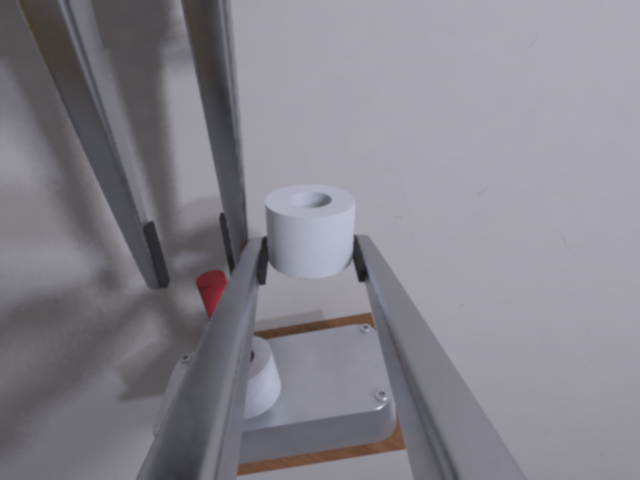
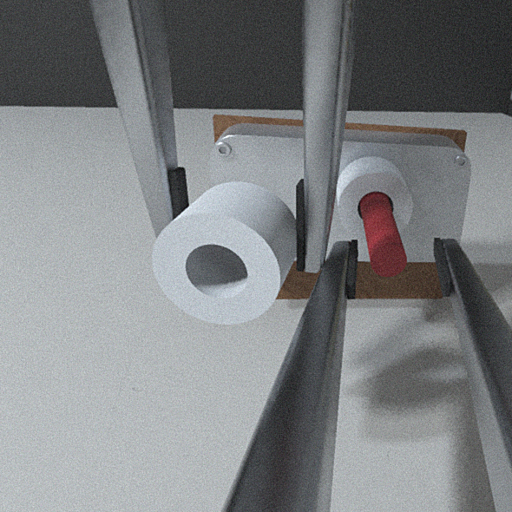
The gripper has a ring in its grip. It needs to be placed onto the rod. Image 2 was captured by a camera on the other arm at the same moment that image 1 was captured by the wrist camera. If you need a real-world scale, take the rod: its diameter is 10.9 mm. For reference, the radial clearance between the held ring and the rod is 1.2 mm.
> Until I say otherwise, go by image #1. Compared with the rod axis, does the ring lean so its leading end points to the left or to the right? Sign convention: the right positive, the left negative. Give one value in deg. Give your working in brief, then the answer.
Leading end at (310, 256)
20 mm back along its center line: (310, 200)
If it were straight, that would be at (299, 201)
The difference has a component of 10.6 px to the right
At about 3.22 px/mm, that's 10.6 / 3.22 = 3.3 mm
Its tail end leans asin(3.3 / 20) = 9° that way, so its leading end points to the left
So: -9

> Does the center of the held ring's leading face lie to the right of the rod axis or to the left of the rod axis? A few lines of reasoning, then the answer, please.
Leading end at (310, 256), rod at (210, 277)
Gap along the axis ≈ 8.4 mm
Pushed straight on, it lands at (314, 277)
Its miss has a component of 100.6 px to the right
Scale that way ≈ 2.86 px/mm
Offset = 100.6 / 2.86 = 35.2 mm
So: right

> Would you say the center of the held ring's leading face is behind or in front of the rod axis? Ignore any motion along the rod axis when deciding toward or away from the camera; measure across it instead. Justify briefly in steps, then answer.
Image #1: leading end at (310, 256), rod at (210, 277)
Image #2: leading end at (245, 233), rod at (388, 260)
Let g be the gap along the axis, d the offset away from image #1's camera, and s the offset to the right in image #1
s ≈ 35.1 mm
In image #1 it looks -4.4 mm out along the axis: 0.88 g + 0.48 d - 0.06 s = -4.4
In image #2 it looks -15.7 mm out along the axis: 0.49 g + 0.87 d - 0.07 s = -15.7
Solving: g = 8.2 mm, d = -19.9 mm
So: in front
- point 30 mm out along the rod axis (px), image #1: (184, 203)
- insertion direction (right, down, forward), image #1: [0.16, 0.87, 0.46]
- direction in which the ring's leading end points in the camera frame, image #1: [0.00, 0.89, 0.46]
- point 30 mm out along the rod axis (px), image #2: (403, 320)
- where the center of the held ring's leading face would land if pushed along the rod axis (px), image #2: (250, 219)

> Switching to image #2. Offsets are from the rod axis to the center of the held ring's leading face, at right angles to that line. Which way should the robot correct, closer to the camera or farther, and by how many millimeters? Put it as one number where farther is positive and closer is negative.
+12.7 mm

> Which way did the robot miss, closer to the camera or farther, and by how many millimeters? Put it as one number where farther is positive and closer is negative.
-12.7 mm
